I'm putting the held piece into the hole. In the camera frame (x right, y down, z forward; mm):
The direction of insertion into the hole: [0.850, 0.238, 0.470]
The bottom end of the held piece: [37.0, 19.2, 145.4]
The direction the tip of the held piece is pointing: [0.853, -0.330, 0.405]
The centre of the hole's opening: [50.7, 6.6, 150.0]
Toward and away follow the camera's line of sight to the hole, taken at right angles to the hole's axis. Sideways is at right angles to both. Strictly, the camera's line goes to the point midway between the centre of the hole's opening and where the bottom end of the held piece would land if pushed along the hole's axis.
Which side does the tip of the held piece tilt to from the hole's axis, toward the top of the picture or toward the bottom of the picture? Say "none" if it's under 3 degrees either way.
Up

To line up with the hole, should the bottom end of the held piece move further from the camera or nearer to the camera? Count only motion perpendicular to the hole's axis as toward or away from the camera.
Nearer

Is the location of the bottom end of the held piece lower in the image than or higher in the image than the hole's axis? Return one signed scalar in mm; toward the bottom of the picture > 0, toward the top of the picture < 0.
16
